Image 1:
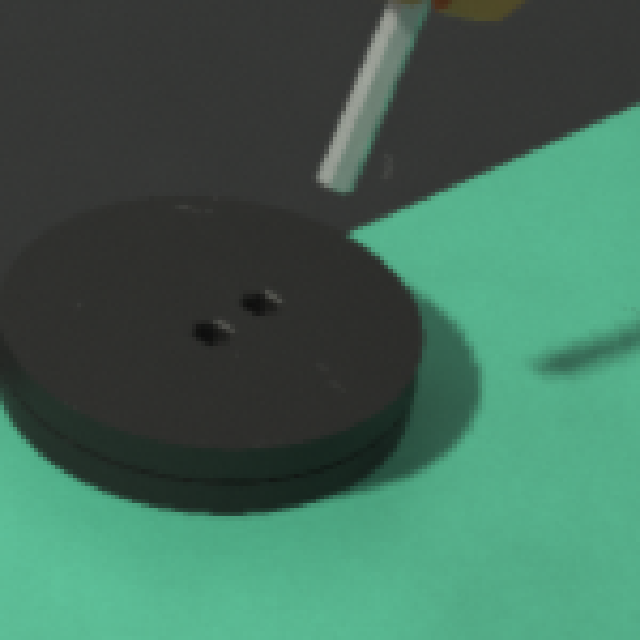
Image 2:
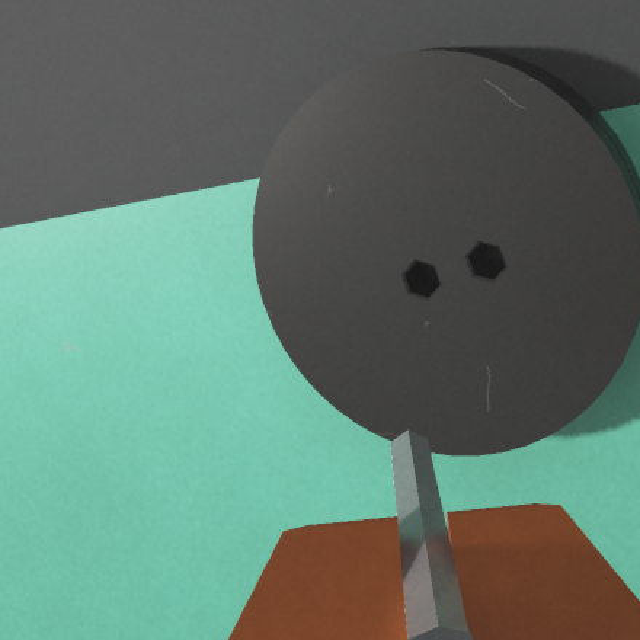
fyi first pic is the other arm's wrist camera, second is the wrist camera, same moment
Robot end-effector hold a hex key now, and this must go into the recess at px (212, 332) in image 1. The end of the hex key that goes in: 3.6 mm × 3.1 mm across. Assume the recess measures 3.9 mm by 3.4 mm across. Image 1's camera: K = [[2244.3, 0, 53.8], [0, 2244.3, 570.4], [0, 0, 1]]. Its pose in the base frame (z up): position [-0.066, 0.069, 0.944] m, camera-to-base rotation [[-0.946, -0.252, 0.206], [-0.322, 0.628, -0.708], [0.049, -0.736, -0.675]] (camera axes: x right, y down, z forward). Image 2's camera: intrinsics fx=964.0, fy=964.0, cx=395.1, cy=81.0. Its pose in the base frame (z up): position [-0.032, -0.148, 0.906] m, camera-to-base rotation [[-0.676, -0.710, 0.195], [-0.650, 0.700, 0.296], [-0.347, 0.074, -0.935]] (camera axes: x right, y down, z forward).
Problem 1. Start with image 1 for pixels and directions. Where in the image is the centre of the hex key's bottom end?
(333, 187)

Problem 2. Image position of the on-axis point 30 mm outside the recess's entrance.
(244, 59)

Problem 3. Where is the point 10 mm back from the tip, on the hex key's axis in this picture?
(376, 82)

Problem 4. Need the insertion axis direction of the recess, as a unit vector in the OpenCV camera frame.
[-0.05, 0.74, 0.68]

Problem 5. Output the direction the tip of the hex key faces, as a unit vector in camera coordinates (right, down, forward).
[-0.33, 0.85, 0.40]

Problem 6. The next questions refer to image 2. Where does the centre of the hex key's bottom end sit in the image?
(409, 450)

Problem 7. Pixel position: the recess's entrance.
(421, 280)

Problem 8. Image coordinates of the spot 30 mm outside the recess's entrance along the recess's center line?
(291, 387)

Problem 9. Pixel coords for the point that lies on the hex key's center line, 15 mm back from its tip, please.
(420, 524)

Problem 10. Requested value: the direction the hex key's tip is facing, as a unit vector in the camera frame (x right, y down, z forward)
[-0.03, 0.05, 1.00]

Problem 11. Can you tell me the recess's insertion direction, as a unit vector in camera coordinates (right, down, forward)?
[0.35, -0.07, 0.93]

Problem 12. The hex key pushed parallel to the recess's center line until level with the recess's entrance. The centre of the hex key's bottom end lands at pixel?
(476, 364)

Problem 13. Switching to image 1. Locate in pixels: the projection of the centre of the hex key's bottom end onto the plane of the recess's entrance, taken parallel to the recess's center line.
(305, 366)

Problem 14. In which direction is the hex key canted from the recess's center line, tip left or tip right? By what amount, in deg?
14° left

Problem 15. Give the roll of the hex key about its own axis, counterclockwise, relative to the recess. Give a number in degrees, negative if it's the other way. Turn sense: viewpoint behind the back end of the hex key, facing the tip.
-15

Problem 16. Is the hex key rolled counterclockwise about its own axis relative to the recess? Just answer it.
No

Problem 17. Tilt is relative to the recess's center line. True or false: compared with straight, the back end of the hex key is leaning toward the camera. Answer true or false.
false

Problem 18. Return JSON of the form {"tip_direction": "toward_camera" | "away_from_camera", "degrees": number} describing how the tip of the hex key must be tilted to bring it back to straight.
{"tip_direction": "away_from_camera", "degrees": 19}

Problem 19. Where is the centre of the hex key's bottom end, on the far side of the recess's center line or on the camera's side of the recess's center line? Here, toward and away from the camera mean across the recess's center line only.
Camera's side

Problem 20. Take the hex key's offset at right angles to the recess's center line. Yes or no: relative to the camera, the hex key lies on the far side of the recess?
No

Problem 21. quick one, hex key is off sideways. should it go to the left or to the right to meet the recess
to the left

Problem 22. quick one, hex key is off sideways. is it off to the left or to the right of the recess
to the right

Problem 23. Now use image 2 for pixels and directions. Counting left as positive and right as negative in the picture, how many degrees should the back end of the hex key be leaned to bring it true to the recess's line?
22°

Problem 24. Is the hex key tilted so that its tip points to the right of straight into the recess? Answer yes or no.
no

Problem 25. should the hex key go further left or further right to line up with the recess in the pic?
further left

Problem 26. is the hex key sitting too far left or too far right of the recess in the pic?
too far right
